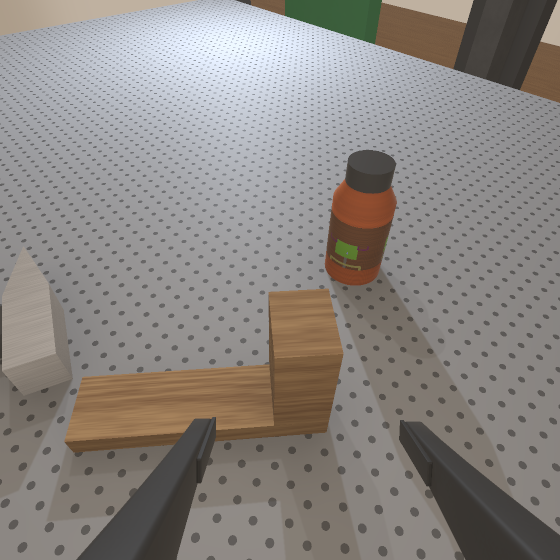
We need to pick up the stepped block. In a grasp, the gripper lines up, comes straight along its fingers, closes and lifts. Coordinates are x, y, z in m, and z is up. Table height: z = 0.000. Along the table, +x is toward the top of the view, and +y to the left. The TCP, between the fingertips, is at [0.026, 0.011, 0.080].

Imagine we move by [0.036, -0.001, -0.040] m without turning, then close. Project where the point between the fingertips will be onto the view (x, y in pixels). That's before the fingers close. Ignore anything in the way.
[300, 389]

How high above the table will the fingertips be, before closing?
0.041 m

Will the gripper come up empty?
No.

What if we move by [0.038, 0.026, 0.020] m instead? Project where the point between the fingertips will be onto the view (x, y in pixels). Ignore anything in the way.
[231, 297]

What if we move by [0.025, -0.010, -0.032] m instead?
[324, 403]

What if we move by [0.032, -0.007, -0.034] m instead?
[316, 391]
